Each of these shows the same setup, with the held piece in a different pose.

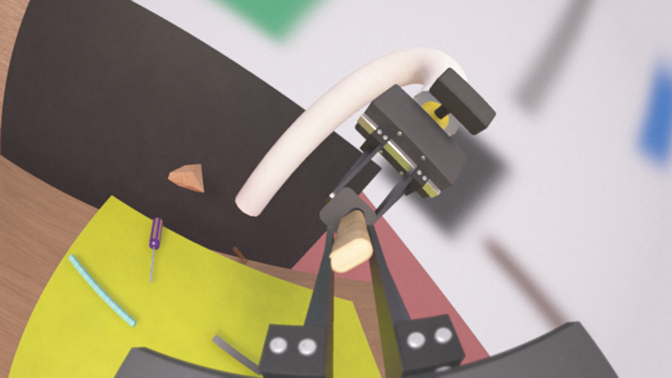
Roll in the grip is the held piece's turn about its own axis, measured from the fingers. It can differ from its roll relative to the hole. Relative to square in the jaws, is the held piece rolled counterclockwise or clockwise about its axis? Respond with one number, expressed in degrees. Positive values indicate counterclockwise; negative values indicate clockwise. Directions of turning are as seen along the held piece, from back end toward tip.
30

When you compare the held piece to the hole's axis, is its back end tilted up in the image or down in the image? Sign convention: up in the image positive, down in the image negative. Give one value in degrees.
-1

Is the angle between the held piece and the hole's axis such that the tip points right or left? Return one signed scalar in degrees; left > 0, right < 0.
-2

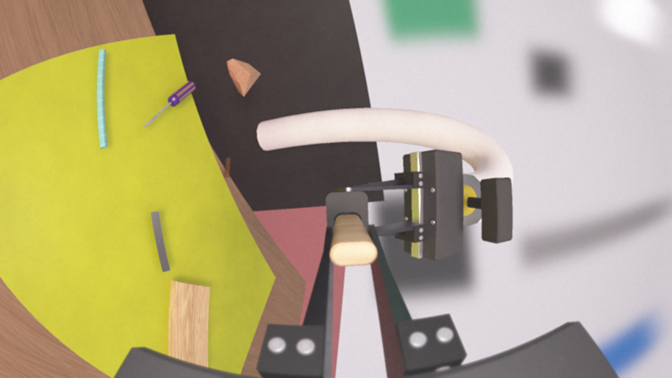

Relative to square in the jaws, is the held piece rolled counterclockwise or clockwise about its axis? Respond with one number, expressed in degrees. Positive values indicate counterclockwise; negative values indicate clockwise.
0

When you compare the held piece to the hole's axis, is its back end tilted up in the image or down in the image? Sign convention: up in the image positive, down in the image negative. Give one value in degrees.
0

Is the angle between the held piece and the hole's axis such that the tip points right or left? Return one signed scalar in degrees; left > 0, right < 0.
0

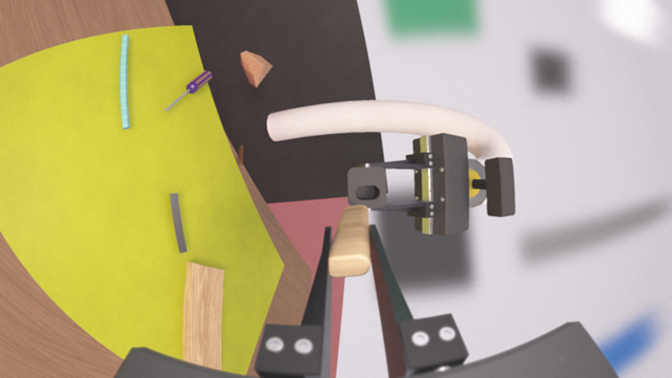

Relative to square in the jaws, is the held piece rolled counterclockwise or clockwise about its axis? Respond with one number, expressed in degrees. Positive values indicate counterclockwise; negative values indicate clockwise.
6

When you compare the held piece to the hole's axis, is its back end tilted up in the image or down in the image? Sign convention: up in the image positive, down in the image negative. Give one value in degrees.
-8

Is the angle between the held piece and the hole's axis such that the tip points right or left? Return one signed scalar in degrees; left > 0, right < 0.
-5

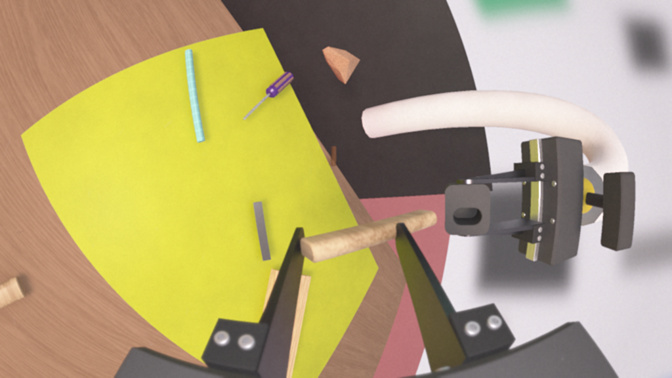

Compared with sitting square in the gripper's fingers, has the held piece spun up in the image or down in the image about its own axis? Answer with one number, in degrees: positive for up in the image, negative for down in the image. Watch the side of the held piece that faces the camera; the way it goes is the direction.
4

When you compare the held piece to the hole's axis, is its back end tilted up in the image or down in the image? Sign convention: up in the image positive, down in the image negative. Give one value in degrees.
-4

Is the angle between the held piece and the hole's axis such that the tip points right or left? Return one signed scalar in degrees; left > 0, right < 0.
-33

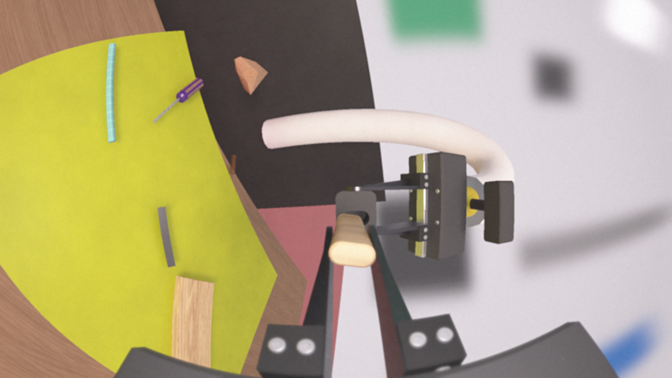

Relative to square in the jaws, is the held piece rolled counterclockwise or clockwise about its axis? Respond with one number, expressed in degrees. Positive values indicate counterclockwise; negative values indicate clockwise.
-10

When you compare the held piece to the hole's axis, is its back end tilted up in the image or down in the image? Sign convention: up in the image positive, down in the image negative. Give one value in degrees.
0

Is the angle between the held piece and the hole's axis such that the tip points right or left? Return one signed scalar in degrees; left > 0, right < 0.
-1
